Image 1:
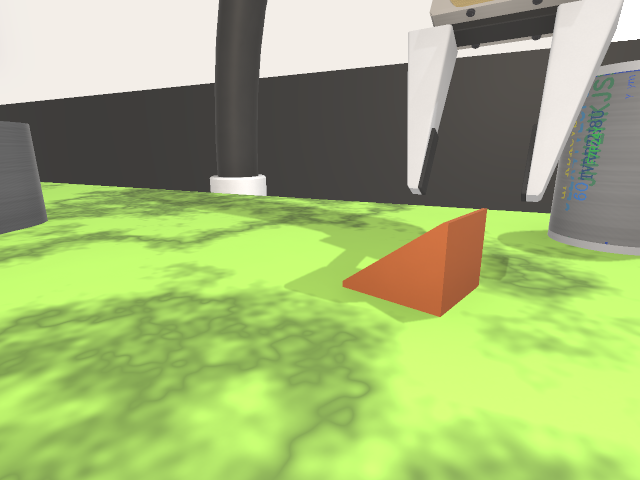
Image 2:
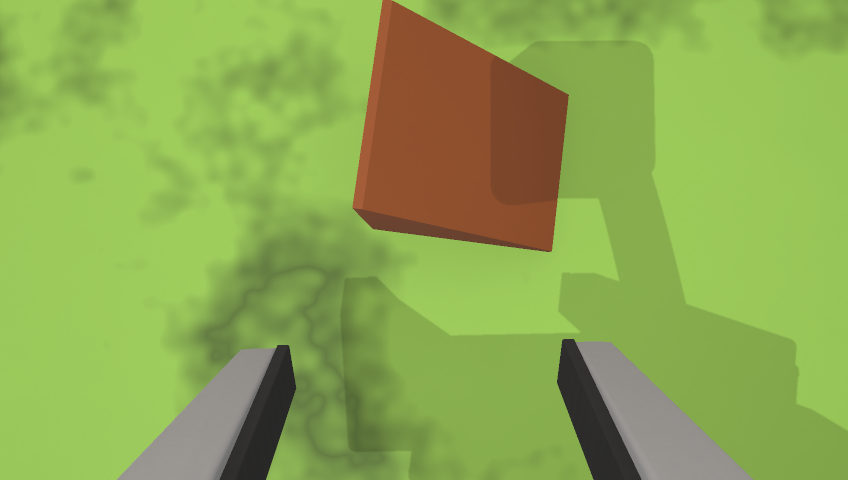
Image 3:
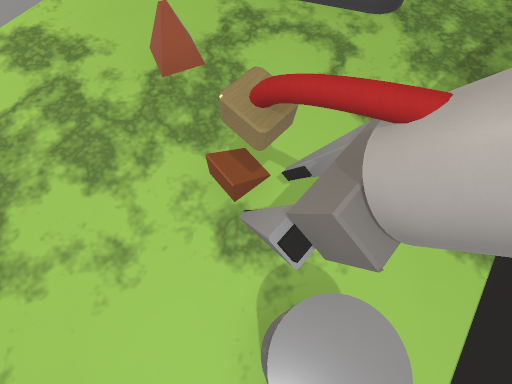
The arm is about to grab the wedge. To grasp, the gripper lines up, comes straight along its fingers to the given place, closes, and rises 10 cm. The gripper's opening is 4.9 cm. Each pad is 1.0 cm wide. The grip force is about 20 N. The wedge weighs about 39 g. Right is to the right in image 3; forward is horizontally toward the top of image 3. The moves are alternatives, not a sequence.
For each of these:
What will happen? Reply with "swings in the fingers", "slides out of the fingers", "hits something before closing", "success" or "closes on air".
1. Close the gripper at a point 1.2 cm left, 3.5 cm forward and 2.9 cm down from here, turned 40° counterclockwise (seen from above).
slides out of the fingers
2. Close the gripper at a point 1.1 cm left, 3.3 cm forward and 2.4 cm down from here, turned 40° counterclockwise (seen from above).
slides out of the fingers
